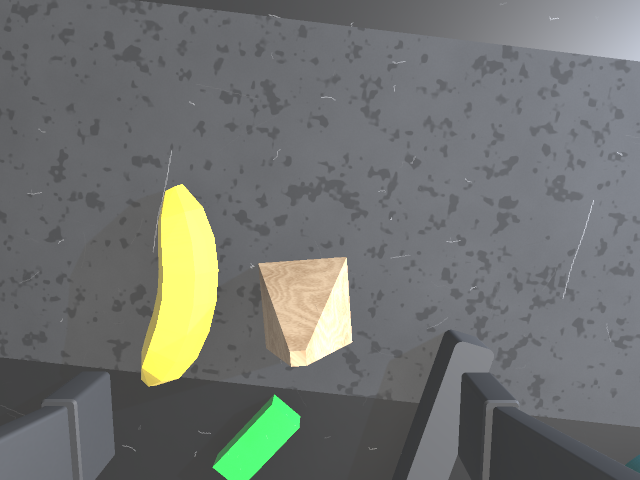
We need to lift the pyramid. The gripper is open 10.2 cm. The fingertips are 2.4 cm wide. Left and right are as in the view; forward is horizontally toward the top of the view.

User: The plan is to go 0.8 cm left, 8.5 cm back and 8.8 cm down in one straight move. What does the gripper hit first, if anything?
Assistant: Nothing
